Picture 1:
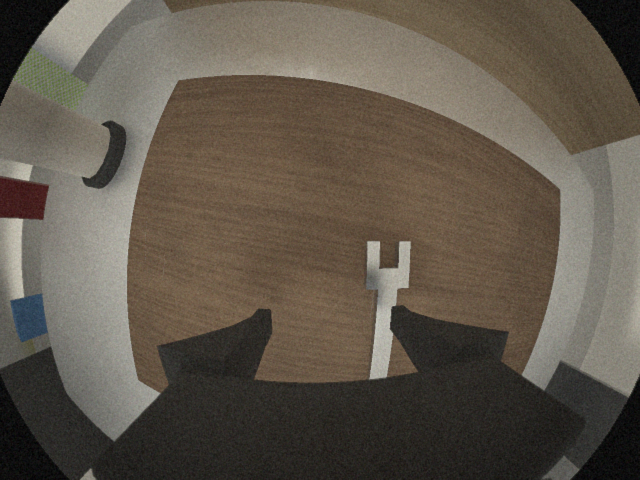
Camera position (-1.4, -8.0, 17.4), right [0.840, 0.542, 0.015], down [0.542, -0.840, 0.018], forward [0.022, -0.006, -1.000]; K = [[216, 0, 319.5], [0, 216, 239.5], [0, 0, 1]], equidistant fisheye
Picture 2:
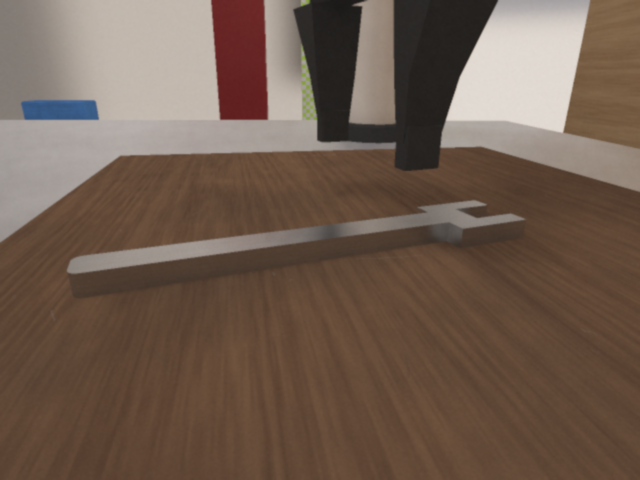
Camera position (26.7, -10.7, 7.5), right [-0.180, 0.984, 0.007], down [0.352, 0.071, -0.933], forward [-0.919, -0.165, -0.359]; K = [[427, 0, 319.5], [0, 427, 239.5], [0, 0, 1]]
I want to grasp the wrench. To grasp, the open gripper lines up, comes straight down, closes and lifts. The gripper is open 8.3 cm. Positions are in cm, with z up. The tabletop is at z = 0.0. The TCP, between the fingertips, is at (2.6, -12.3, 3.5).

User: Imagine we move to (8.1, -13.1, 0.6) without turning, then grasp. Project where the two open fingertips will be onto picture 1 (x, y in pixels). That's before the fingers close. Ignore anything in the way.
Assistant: (329, 346) and (418, 338)

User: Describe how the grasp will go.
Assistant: It's held firmly, and lifts cleanly.

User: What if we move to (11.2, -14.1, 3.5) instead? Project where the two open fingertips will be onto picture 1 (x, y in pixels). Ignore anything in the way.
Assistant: (356, 387) and (446, 371)

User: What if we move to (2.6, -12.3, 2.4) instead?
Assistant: (274, 315) and (385, 313)

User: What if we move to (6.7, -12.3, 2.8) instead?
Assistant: (321, 345) and (423, 335)

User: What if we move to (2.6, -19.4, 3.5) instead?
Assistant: (232, 381) and (334, 387)

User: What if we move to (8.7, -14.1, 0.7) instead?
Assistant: (329, 358) and (416, 349)

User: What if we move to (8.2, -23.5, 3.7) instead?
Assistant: (269, 433) and (359, 433)
